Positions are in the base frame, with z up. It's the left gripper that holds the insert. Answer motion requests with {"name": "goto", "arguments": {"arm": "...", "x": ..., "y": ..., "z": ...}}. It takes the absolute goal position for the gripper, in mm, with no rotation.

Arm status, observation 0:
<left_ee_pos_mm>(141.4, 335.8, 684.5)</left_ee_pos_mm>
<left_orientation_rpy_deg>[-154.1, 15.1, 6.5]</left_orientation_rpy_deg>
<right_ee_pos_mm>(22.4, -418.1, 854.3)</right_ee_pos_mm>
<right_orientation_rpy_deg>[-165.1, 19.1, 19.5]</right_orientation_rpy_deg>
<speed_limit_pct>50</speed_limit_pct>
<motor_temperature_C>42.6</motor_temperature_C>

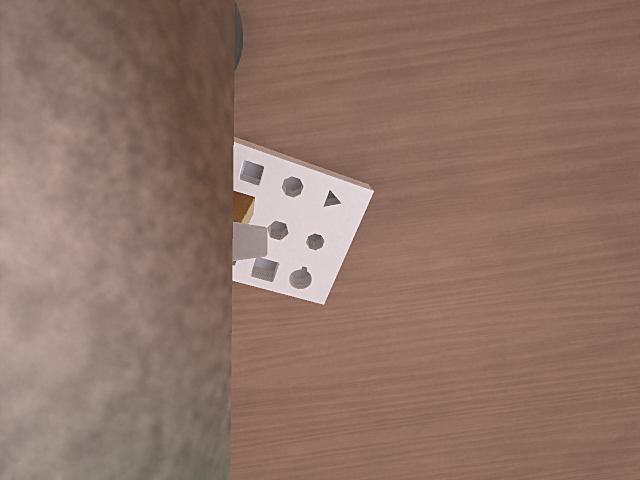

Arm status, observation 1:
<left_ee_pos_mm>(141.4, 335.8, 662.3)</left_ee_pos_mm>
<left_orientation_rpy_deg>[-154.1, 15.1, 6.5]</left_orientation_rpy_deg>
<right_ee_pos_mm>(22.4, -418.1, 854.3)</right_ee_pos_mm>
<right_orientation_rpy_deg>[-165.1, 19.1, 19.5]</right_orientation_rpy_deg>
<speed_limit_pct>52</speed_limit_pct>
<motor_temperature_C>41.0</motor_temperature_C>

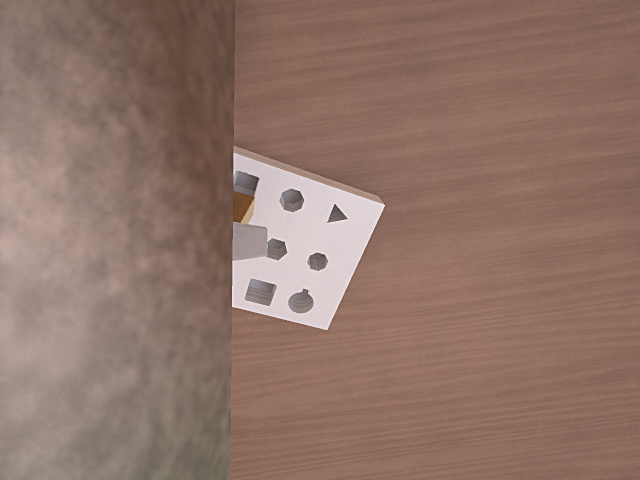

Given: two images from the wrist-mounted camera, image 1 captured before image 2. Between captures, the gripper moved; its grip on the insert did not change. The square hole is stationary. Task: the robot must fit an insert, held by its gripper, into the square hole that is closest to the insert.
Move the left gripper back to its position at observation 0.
{"name": "goto", "arguments": {"arm": "left", "x": 141.4, "y": 335.8, "z": 684.5}}
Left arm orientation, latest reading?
[-154.1, 15.1, 6.5]
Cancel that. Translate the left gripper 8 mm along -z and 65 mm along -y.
{"name": "goto", "arguments": {"arm": "left", "x": 141.4, "y": 270.8, "z": 654.3}}
